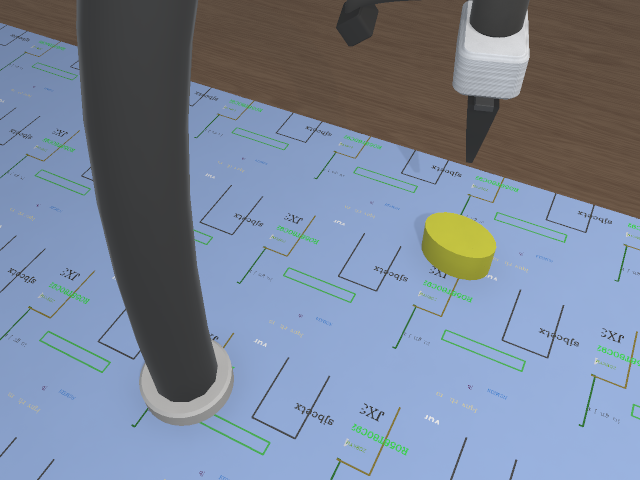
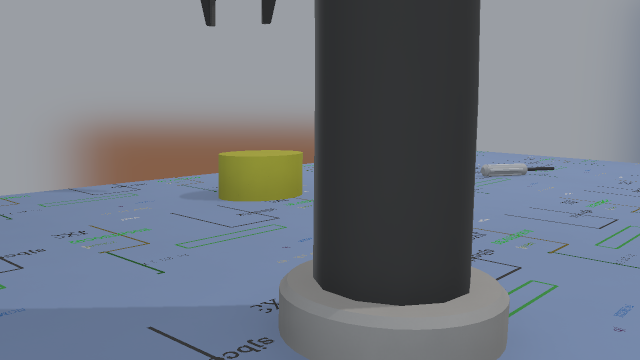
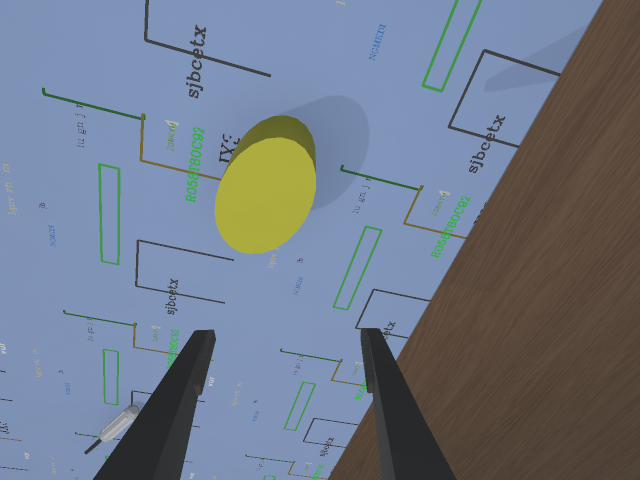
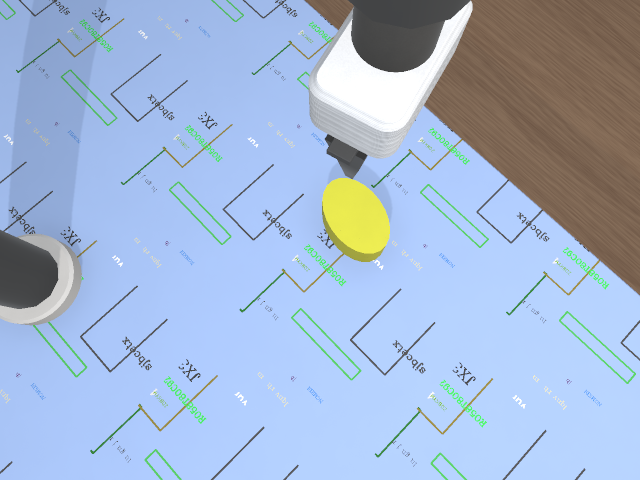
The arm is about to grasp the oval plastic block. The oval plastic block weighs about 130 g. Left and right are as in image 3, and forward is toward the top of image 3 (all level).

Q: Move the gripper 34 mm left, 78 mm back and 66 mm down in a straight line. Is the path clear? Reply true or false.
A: true
